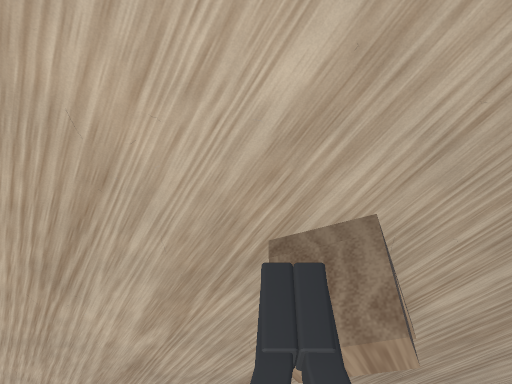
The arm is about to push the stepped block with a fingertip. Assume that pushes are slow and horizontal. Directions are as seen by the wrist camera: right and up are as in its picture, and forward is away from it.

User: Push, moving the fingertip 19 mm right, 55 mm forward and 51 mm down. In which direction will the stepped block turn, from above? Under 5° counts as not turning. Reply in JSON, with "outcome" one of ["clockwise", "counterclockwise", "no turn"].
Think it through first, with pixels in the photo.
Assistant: The push goes from [291, 275] to [320, 360].
In the photo, it goes mostly down.
The center of mass is at [346, 302]. Projected to the push's height, it's at [357, 368].
The push's line passes left of the center of mass.
Pushing down, left of the center of mass, turns it counterclockwise.
Answer: {"outcome": "counterclockwise"}
